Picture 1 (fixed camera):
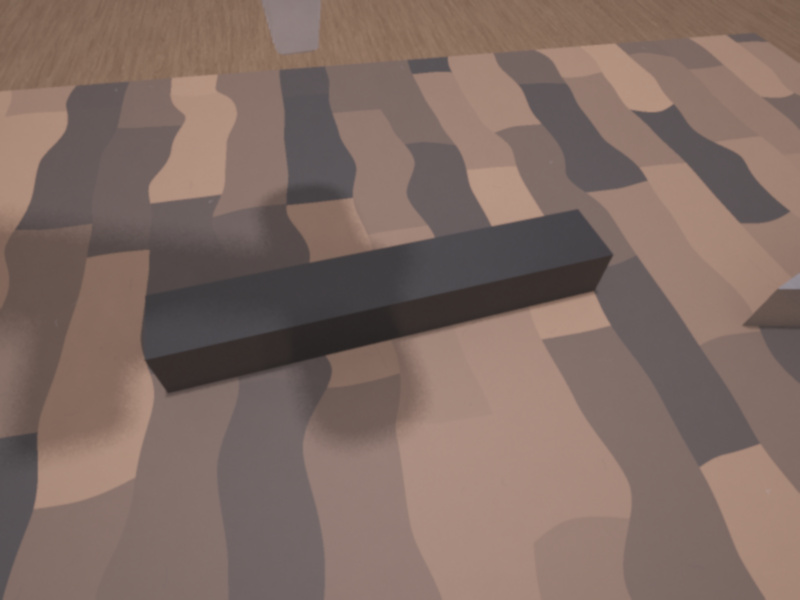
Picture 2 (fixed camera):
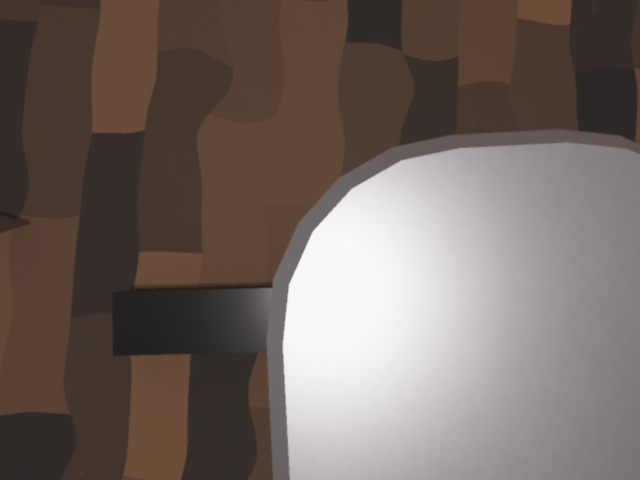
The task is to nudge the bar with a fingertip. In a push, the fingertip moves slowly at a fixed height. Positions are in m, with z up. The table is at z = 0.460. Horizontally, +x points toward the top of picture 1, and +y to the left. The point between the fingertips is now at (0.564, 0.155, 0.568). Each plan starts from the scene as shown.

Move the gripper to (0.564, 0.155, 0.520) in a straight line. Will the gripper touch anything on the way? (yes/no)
no

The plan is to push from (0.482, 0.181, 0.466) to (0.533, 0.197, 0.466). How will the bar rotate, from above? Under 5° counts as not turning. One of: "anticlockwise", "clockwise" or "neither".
clockwise

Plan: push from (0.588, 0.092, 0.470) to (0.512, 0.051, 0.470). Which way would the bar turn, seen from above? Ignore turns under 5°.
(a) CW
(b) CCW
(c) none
a
